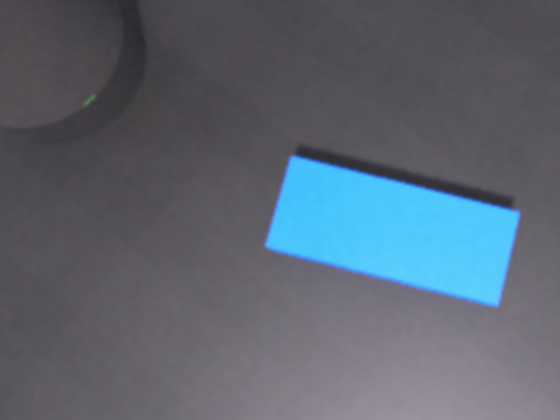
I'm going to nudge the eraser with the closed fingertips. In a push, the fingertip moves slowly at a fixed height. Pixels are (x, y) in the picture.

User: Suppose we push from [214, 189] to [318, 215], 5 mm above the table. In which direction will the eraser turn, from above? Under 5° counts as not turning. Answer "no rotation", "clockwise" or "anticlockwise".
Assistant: no rotation
